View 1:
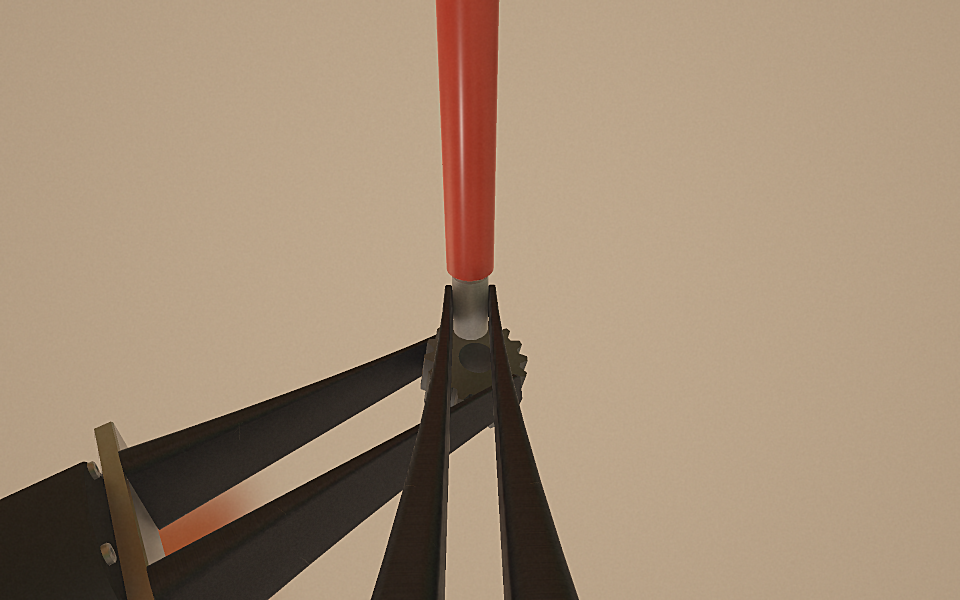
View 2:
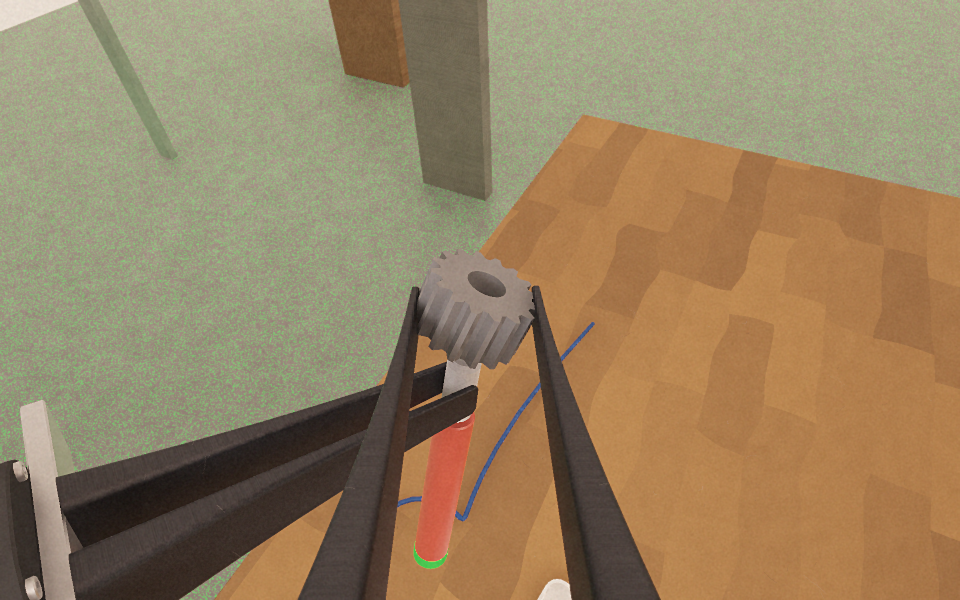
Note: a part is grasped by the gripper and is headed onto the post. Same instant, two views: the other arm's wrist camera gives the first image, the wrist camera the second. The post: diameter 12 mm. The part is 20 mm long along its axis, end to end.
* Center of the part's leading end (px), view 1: [477, 357]
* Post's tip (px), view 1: [470, 332]
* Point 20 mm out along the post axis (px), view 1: [471, 373]
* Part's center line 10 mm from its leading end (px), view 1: [473, 373]
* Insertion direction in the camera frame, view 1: [0.01, -0.80, -0.60]
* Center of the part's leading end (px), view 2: [464, 329]
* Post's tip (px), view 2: [465, 358]
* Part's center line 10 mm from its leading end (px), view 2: [475, 306]
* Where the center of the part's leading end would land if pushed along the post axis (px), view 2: [460, 355]
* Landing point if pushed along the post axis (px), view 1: [476, 333]
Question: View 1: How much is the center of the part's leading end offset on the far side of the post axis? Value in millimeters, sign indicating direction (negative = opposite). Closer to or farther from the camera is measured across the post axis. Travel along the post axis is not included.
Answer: -1
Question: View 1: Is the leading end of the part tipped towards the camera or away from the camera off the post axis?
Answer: Towards
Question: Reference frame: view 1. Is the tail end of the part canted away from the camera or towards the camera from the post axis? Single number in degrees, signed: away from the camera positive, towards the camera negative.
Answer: +11
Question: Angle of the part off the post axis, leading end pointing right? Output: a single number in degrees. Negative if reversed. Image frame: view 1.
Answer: +9
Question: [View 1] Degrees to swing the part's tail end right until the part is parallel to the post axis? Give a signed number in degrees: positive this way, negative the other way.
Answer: +9
